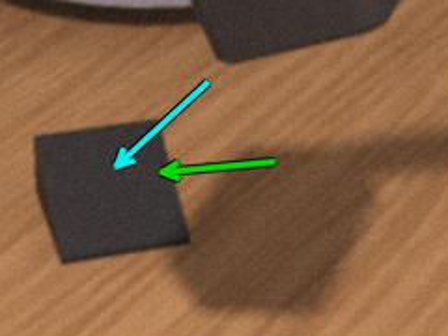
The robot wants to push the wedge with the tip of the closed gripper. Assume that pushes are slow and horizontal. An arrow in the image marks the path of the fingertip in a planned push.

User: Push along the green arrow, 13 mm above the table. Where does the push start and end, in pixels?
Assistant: From (273, 161) to (162, 172)

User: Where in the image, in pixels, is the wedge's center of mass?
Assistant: (107, 188)

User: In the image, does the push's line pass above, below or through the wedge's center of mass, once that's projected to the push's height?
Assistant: Through it

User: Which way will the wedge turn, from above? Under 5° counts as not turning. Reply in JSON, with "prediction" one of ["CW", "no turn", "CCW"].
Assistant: {"prediction": "no turn"}
